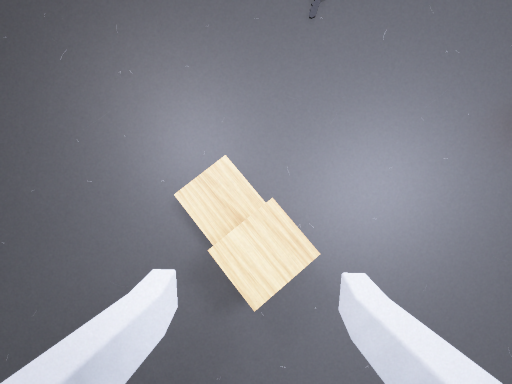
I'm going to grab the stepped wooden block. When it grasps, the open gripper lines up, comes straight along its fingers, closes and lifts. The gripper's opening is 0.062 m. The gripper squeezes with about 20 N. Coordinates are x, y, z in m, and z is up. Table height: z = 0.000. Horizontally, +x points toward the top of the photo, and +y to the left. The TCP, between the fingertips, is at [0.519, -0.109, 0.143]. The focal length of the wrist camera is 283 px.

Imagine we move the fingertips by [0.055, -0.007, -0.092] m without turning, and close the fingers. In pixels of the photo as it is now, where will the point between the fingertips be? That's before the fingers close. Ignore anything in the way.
[268, 196]

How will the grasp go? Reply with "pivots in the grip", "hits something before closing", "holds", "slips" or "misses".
slips

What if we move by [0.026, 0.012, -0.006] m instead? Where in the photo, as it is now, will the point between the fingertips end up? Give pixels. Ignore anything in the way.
[229, 224]

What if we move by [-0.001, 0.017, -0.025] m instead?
[220, 285]

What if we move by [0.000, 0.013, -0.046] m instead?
[234, 279]

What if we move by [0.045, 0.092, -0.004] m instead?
[43, 178]

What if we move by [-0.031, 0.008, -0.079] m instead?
[246, 325]

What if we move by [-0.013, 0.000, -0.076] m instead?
[258, 296]

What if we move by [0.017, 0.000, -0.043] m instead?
[258, 248]

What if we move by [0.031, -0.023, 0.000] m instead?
[315, 210]
